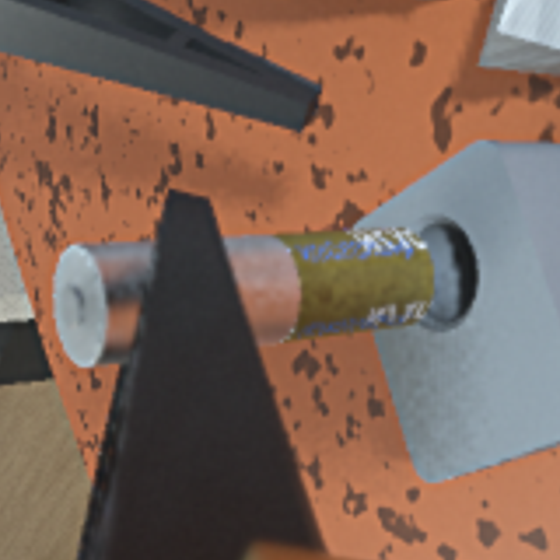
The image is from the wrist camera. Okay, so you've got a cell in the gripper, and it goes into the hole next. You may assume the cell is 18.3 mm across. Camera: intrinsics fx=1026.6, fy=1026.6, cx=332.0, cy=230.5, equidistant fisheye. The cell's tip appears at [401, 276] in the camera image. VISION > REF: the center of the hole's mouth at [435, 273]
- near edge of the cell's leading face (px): [436, 273]
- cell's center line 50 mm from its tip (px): [163, 298]
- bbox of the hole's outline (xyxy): [401, 222, 472, 323]
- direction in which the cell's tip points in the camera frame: [0.78, -0.04, 0.63]
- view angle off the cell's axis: 47.3°

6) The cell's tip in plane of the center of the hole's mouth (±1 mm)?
no
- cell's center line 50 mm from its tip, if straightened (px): [163, 298]
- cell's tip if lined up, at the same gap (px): [401, 276]
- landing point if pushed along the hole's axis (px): [435, 273]

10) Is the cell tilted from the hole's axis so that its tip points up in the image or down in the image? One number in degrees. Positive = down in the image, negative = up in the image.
0.0

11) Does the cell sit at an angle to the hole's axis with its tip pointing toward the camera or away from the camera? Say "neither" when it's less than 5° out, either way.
neither

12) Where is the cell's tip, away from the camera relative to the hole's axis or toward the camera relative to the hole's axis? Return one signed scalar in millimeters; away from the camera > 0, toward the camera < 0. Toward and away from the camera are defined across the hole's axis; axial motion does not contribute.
0
